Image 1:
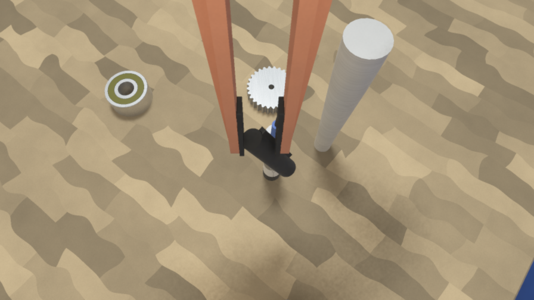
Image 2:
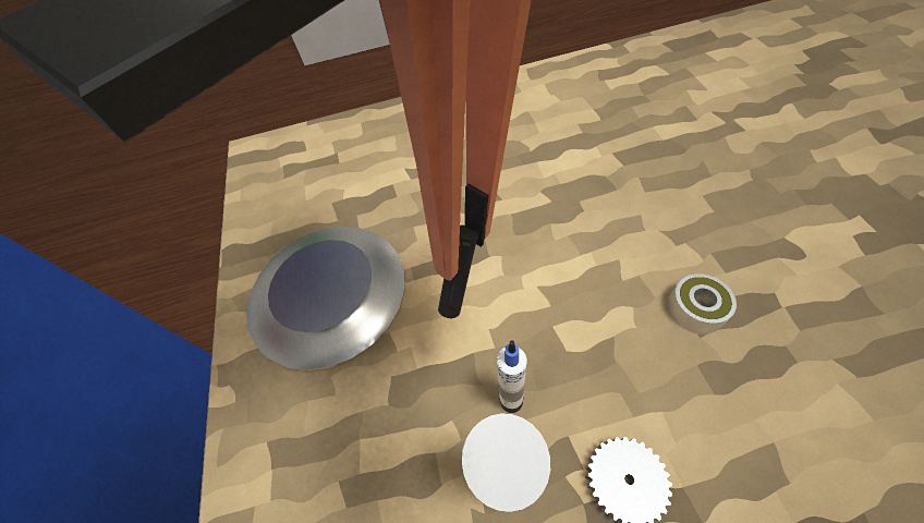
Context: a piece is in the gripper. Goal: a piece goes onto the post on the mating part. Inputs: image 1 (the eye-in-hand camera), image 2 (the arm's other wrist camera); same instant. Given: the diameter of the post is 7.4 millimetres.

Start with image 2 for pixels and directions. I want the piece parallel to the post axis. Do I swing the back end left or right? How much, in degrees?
left, 17°

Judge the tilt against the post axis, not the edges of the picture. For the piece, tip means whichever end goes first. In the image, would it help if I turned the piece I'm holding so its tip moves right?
Yes

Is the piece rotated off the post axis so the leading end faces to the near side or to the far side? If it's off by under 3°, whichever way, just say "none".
near side

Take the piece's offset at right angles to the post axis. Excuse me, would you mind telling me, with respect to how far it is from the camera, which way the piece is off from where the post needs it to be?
Too far from the camera

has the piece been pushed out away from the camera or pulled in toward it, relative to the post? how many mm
pushed out away from the camera, 19 mm

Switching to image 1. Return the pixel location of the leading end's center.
x=287, y=168

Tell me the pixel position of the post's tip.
x=278, y=117

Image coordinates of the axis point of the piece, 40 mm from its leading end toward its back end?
x=255, y=142

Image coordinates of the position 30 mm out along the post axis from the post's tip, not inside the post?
x=281, y=91

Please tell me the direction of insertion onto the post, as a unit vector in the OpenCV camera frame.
[0.00, 0.37, 0.93]

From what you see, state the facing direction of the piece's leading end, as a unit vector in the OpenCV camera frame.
[0.43, 0.34, 0.84]

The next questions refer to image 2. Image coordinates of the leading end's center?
x=449, y=310

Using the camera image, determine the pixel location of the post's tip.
x=512, y=342

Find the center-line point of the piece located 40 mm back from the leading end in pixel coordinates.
x=463, y=242

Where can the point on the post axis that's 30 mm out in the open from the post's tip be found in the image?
x=512, y=313

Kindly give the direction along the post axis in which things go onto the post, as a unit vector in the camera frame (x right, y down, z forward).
[0.10, 0.55, 0.83]

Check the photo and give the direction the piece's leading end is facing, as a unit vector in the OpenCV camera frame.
[-0.16, 0.80, 0.58]

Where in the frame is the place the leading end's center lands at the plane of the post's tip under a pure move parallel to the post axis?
x=449, y=312

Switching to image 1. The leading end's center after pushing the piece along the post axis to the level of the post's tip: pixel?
x=286, y=169

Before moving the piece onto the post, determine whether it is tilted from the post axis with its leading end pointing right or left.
right

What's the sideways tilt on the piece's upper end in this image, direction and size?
Left, 25°
